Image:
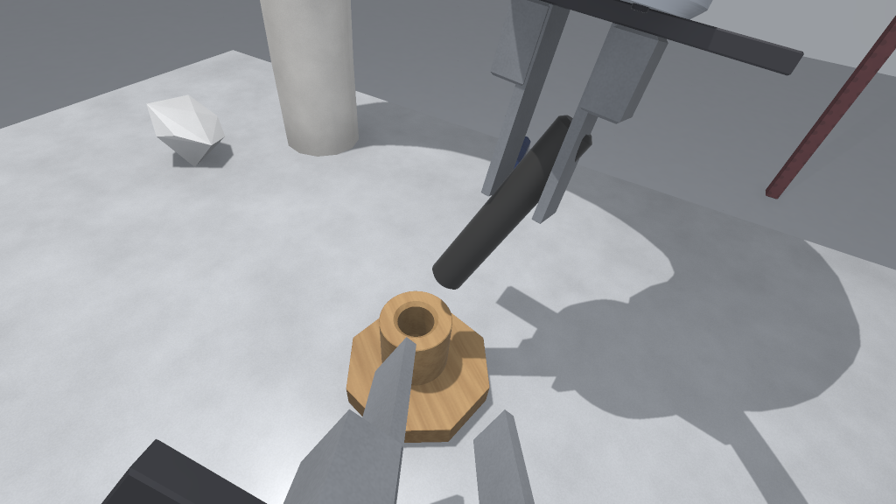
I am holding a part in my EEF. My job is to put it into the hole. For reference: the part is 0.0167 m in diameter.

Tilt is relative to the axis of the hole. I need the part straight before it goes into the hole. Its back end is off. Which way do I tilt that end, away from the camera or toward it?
Toward the camera.
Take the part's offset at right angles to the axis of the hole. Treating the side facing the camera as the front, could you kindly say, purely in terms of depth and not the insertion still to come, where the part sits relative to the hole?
Behind it
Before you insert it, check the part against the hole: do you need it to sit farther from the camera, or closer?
Closer
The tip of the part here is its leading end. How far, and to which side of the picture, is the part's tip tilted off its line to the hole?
29° to the left
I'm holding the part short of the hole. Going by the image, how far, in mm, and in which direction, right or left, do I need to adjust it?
12.5 mm, left
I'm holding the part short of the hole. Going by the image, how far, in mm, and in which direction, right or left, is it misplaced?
12.5 mm, right
